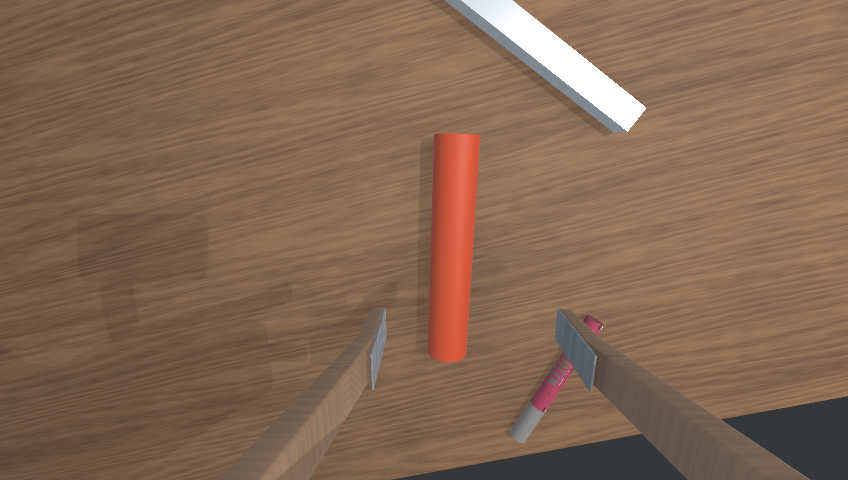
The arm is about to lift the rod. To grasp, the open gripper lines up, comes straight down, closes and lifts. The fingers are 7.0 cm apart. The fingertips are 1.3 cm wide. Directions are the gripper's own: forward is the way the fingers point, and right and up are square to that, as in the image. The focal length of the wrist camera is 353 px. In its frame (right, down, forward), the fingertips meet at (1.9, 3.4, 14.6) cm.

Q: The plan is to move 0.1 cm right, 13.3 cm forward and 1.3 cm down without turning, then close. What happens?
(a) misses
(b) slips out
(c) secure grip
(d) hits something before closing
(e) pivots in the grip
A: b
